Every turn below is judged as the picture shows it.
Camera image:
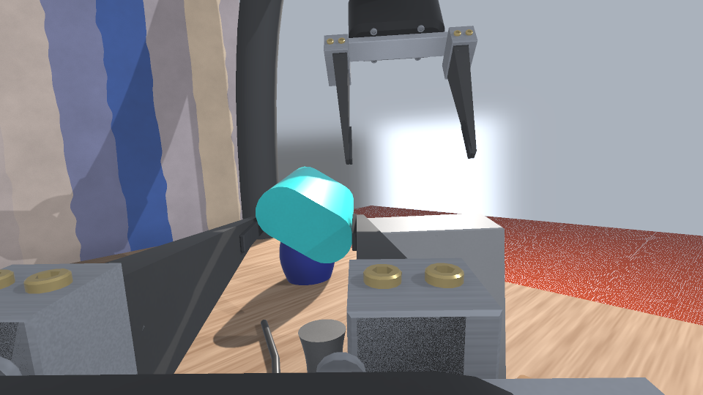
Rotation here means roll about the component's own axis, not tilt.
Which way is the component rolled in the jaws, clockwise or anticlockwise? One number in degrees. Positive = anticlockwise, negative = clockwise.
-32
